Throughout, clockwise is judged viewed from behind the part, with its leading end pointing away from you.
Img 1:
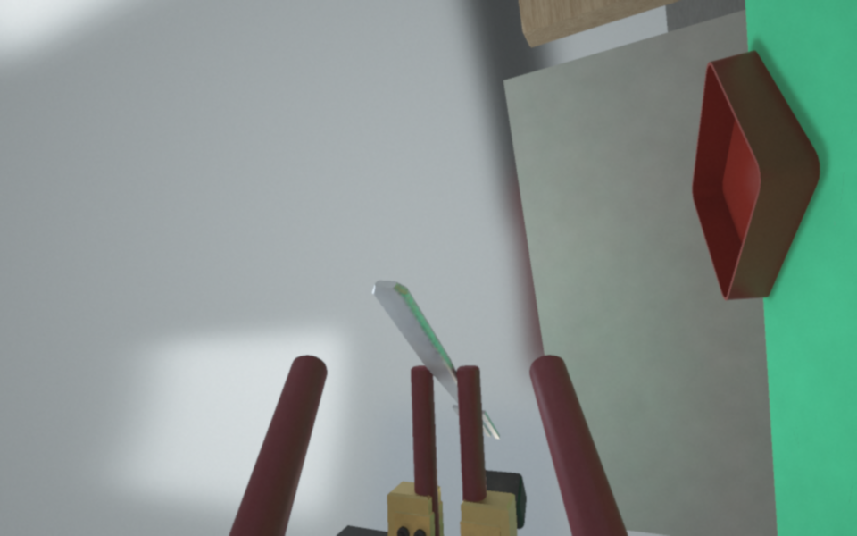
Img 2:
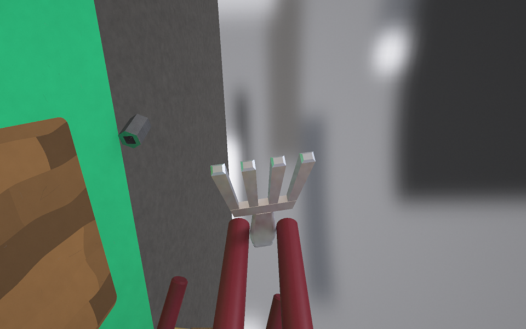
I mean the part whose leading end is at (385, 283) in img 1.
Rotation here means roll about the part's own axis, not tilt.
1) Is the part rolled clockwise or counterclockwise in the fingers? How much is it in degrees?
counterclockwise, 9°

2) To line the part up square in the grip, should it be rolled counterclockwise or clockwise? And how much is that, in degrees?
clockwise, 9°

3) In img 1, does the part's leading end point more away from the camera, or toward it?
toward
